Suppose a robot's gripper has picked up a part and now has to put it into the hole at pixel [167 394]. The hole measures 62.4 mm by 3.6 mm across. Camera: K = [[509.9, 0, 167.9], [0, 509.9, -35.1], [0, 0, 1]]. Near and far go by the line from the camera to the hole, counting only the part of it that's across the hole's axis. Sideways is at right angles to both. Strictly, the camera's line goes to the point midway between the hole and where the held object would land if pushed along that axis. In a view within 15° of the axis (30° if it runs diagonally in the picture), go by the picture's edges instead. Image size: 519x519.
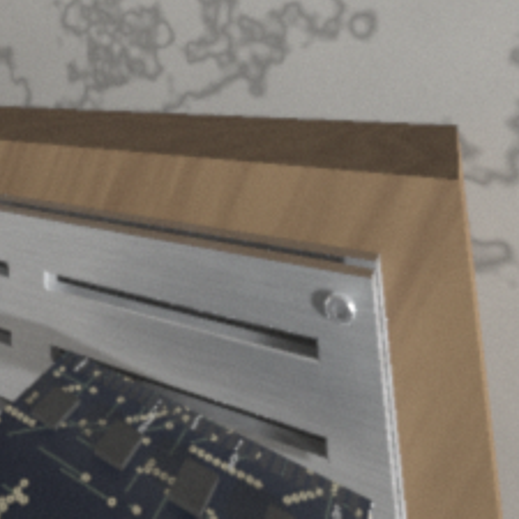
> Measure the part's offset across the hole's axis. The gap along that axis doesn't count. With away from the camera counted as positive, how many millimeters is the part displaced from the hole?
-6.9 mm
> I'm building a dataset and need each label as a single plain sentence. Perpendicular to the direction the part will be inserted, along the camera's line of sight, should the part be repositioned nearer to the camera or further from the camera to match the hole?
It should be repositioned further from the camera.
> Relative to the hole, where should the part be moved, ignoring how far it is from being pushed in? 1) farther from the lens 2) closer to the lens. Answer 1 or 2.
1
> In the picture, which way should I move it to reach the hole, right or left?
left
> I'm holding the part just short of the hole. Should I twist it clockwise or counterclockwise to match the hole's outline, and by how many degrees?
Counterclockwise, 7.0 degrees.
